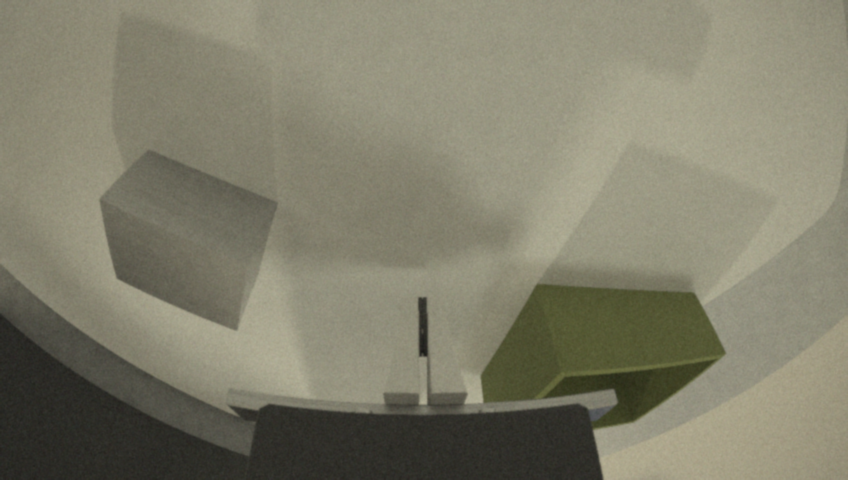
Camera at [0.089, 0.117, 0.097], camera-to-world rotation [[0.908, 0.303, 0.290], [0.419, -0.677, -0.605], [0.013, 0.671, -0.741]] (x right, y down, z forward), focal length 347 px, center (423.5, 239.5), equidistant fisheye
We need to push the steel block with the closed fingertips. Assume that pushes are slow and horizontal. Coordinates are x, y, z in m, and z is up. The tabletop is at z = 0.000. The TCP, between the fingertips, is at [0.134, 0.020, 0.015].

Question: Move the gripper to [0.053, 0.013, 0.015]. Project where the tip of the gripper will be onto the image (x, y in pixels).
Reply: [216, 250]

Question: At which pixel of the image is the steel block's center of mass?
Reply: [187, 242]

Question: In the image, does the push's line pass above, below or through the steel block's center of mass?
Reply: Through it

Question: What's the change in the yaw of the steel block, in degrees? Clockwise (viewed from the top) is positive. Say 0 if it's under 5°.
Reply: 0
